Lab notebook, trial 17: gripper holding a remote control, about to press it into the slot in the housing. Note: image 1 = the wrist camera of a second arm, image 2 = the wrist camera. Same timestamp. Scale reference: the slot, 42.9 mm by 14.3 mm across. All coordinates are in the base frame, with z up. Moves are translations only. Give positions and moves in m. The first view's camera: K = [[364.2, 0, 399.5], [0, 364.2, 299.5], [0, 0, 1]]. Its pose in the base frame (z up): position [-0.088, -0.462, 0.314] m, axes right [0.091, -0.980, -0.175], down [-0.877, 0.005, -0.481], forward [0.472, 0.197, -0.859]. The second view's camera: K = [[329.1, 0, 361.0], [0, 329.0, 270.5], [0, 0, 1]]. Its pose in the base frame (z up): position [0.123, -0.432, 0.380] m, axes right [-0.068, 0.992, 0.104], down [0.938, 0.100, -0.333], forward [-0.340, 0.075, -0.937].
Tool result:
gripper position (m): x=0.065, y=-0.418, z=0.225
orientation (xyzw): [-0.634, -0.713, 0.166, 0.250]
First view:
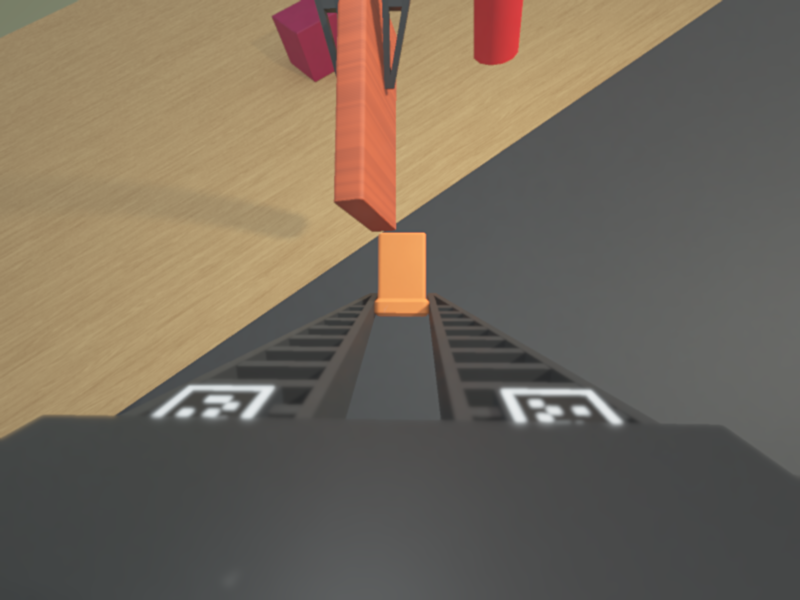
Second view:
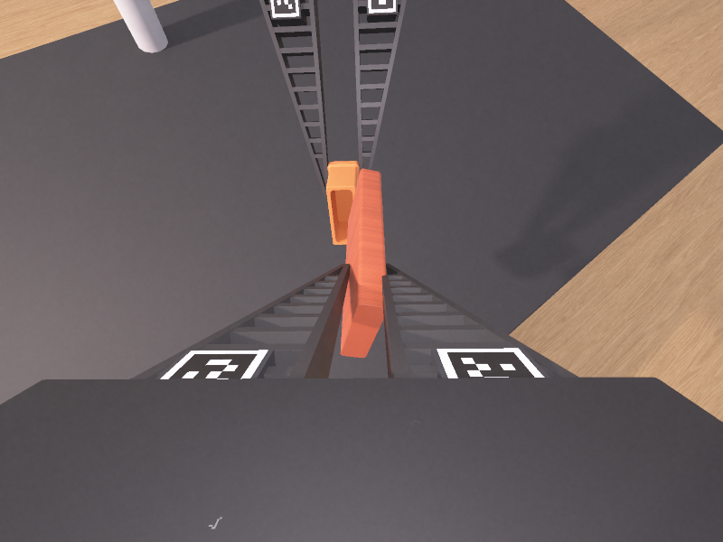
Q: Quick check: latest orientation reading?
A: [-0.634, -0.713, 0.166, 0.250]
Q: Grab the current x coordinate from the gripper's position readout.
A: 0.065 m
